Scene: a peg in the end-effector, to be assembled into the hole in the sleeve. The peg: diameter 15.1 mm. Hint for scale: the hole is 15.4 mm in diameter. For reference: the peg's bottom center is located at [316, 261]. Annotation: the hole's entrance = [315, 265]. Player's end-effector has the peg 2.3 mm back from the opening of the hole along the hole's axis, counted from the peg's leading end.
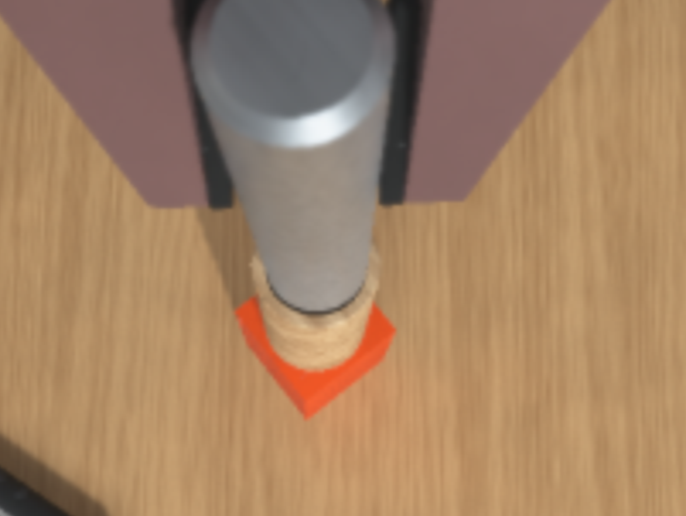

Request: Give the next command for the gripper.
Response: It's lined up and straight, so slide it straight in.

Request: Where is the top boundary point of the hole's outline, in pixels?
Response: [315, 214]

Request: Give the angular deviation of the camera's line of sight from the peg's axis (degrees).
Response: 10

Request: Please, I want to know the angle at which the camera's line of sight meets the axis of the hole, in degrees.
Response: 12

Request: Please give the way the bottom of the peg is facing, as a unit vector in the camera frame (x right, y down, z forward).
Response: [0.06, 0.17, 0.98]

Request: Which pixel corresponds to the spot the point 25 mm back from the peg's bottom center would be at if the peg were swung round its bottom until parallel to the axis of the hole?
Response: [317, 219]

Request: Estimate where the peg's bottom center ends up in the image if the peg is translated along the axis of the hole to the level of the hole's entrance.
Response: [316, 265]

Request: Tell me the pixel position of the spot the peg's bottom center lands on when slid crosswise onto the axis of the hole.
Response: [316, 261]
